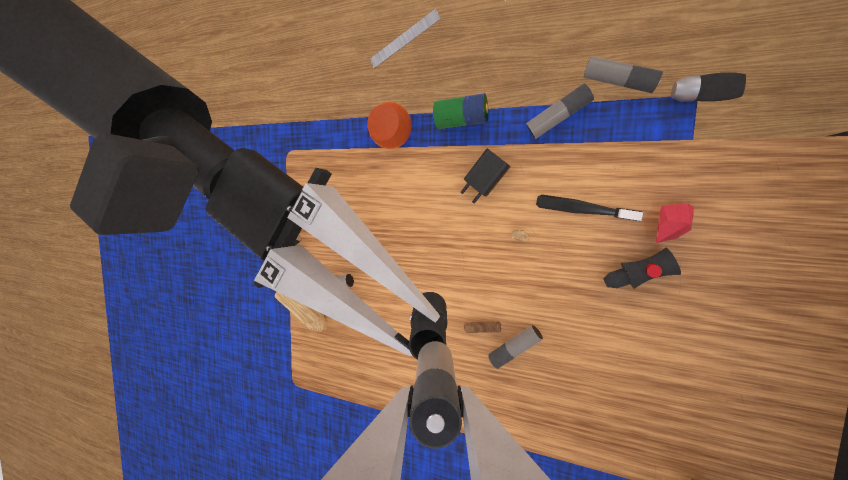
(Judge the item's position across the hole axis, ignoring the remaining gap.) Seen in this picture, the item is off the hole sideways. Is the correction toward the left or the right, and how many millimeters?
Toward the left, 5.2 mm

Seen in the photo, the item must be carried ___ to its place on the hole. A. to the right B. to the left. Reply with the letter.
B

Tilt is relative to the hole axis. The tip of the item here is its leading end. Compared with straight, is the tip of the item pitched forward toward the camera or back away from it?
The tip is pitched back away from the camera.

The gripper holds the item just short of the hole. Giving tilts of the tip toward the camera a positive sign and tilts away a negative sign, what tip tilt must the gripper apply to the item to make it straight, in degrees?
+12°

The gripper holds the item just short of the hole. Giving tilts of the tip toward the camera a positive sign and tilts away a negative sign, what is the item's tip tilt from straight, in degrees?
-12°

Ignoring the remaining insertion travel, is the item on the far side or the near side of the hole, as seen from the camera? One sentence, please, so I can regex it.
It is on the far side.
